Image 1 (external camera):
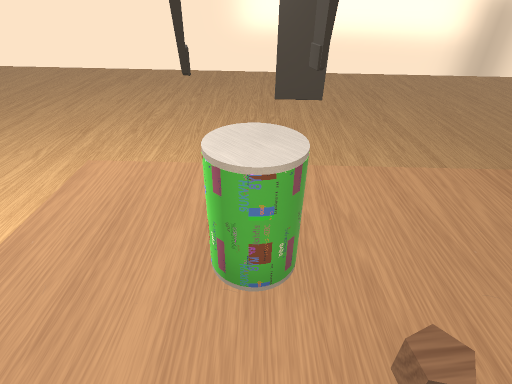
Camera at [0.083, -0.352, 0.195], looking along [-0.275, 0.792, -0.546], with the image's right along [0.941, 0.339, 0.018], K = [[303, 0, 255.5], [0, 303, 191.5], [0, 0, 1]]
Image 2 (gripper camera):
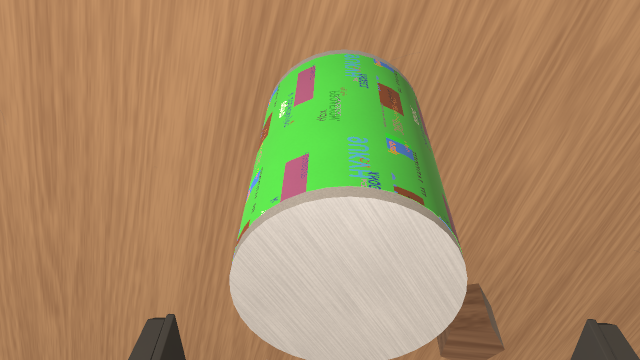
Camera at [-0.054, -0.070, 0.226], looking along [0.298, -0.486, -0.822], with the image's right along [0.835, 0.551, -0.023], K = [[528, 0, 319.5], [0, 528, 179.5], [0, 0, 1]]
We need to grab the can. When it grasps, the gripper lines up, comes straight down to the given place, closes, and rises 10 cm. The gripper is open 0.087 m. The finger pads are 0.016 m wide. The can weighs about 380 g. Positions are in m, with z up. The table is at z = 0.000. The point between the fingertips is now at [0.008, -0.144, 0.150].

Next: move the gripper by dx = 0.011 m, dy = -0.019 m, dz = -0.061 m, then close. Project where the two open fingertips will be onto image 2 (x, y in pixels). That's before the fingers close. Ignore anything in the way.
[229, 232] and [485, 234]

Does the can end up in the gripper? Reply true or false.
true

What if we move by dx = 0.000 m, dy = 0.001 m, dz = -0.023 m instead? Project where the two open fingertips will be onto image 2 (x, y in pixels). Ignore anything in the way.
[204, 260] and [544, 263]
